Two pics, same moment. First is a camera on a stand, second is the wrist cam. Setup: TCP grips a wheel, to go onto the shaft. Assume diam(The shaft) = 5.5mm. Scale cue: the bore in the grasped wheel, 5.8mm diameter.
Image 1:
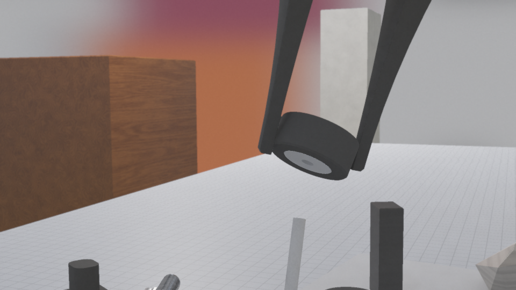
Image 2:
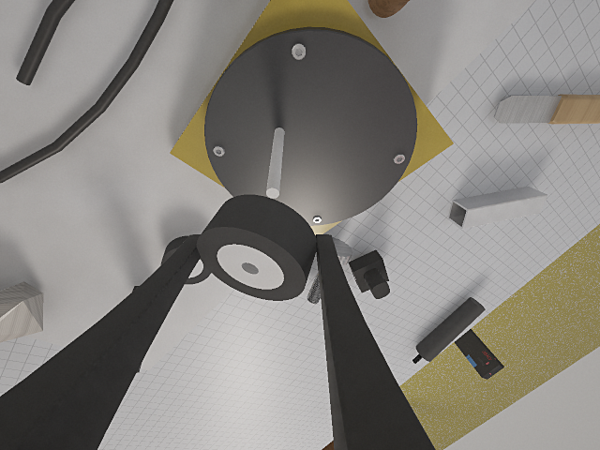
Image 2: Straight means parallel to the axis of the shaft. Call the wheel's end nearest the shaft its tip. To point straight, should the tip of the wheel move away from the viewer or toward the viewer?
away
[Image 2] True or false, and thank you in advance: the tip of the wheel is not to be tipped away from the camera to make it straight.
False
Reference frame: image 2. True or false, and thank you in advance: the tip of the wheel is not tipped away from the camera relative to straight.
True
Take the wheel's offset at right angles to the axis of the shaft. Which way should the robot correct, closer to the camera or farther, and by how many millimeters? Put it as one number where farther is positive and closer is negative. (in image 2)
+1 mm
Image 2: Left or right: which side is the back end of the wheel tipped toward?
Left
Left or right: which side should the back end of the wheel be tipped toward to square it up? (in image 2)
Right
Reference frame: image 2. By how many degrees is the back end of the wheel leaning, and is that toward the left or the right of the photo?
16°, toward the left.
